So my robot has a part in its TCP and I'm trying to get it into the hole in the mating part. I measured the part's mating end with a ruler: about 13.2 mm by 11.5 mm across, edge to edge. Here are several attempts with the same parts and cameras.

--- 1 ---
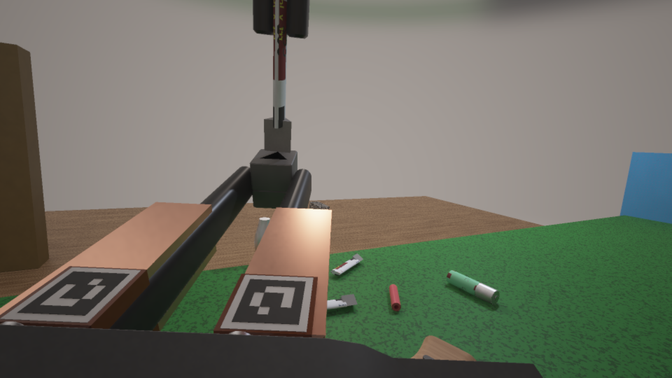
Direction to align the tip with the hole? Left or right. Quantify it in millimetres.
2.1 mm left
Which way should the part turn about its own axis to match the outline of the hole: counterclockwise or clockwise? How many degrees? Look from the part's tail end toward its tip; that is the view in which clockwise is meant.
0°
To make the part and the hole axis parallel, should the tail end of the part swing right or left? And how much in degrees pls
3° left
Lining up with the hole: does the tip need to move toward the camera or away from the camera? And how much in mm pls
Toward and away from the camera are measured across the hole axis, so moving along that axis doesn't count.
4.9 mm toward
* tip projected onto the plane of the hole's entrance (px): (278, 153)
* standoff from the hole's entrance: 2.0 mm

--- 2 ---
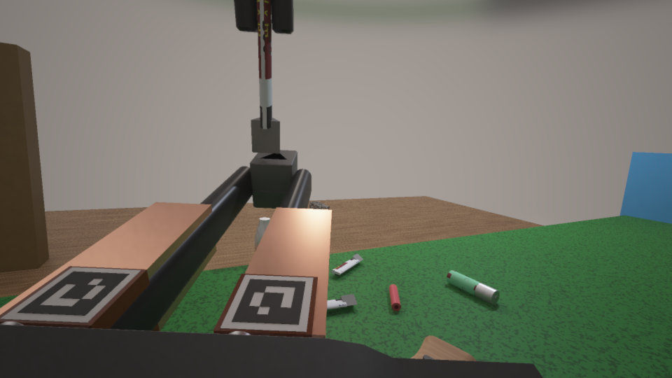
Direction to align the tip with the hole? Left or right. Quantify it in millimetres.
3.7 mm right
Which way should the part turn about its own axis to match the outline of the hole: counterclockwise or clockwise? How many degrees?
6° clockwise
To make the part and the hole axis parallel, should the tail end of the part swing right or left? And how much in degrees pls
2° left
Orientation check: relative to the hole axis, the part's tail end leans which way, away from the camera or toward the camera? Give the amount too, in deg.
1° toward
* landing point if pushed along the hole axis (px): (267, 156)
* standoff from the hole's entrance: 2.9 mm
